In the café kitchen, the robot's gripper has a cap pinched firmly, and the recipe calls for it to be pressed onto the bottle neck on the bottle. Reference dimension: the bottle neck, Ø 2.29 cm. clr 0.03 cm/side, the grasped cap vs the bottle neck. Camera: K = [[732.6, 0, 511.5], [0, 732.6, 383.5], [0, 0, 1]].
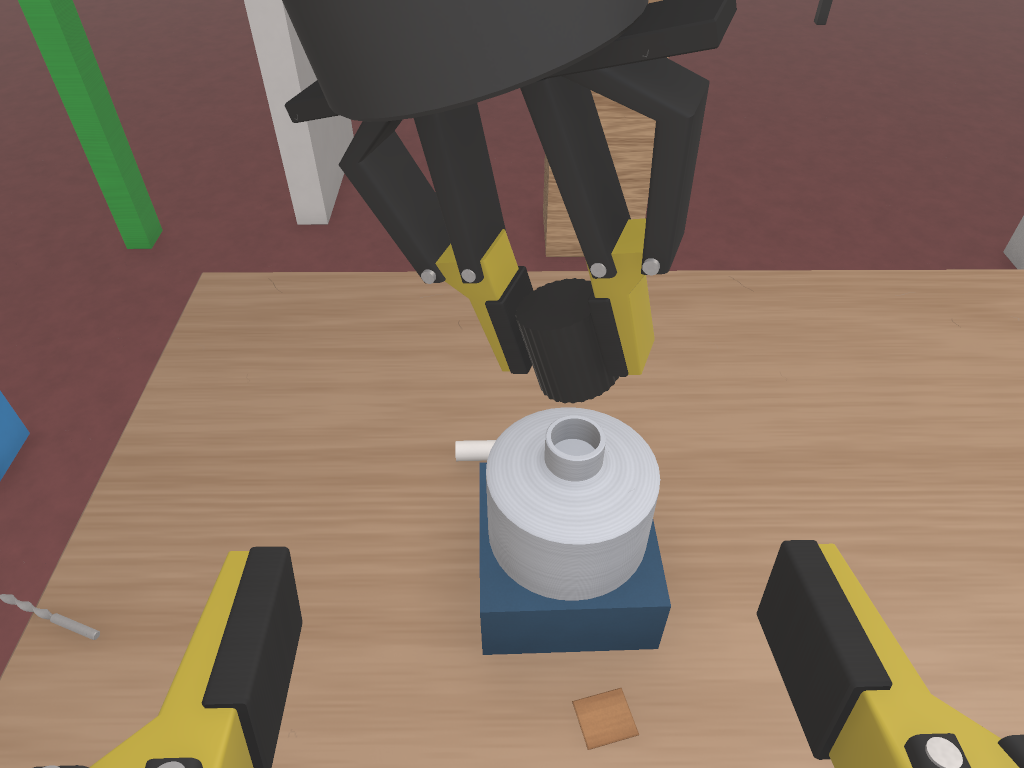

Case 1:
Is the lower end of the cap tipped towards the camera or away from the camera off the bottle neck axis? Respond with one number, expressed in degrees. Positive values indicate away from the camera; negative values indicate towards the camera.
-4
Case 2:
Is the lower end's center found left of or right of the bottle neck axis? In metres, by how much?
left, 0.0005 m
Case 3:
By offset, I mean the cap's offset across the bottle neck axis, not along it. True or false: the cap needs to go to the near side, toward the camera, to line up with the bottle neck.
False
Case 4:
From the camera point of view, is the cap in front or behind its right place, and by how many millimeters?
In front, 2.2 mm
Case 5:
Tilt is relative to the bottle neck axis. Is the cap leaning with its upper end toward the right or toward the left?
Its upper end is leaning toward the left.
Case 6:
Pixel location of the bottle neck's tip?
(575, 436)
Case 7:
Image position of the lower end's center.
(579, 375)
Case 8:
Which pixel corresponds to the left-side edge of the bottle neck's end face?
(546, 433)
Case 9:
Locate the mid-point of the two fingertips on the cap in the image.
(576, 355)
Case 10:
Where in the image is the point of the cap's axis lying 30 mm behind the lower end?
(558, 304)
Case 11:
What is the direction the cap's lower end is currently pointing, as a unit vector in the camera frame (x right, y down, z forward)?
[0.29, 0.75, 0.60]
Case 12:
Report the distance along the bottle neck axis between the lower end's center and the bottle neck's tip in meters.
0.0343 m
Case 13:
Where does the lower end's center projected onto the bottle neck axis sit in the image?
(581, 370)
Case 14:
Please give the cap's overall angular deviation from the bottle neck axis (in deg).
18°
